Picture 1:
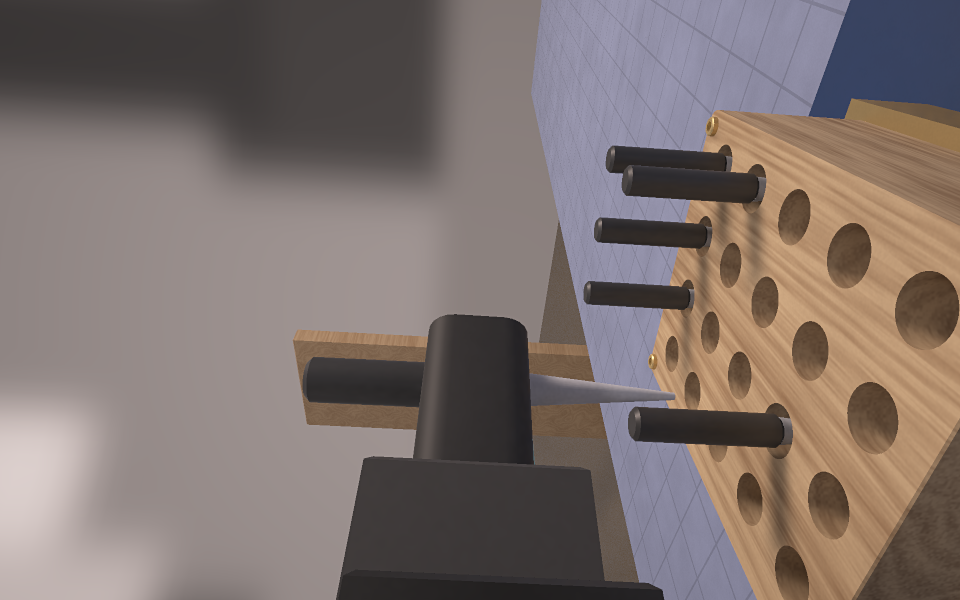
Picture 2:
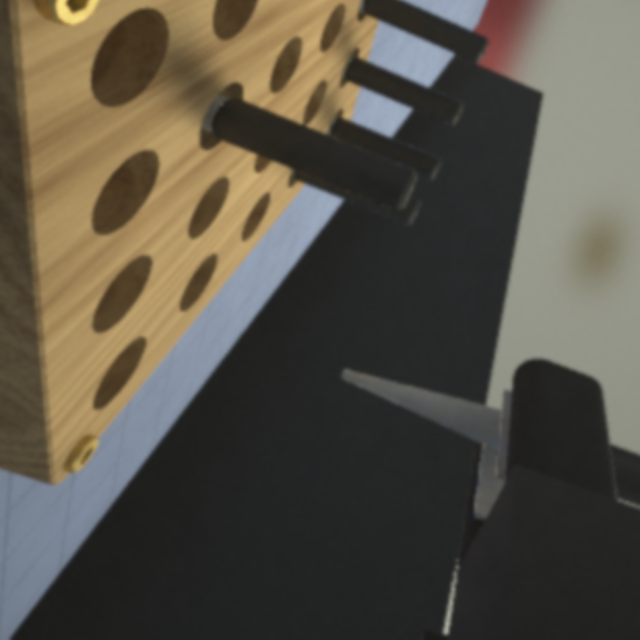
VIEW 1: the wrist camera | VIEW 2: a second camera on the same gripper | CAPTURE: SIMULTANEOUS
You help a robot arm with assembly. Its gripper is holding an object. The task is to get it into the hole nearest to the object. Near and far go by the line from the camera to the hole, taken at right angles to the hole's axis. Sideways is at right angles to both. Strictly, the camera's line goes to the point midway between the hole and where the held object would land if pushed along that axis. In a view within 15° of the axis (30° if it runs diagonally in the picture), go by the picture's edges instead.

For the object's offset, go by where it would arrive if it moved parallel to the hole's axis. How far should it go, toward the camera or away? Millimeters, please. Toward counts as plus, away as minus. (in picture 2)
+2 mm

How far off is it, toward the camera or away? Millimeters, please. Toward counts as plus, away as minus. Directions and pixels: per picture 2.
-2 mm

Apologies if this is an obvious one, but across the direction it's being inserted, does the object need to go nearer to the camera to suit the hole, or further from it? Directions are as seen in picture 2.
nearer
